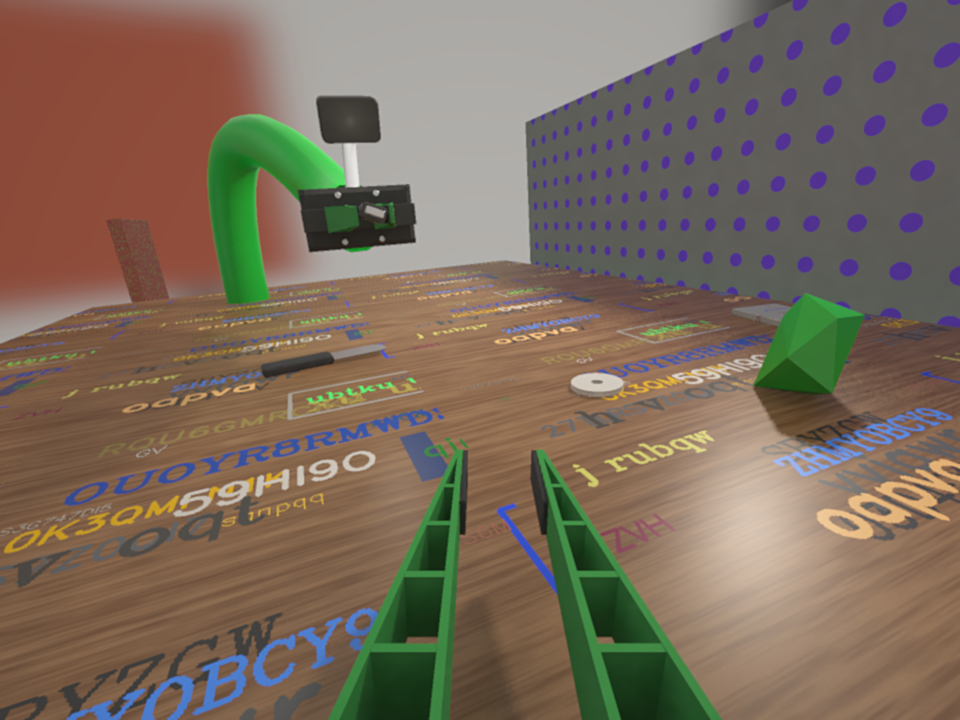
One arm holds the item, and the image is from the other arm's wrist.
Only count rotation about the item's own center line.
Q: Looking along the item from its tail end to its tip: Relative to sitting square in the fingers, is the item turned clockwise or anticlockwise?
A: Anticlockwise
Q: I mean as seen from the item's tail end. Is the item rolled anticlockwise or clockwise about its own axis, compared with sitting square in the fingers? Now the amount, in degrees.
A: Anticlockwise, 22 degrees
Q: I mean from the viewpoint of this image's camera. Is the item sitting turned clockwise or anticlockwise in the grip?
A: Clockwise
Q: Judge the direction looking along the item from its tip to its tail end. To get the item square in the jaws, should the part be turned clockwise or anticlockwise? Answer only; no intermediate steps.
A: Anticlockwise
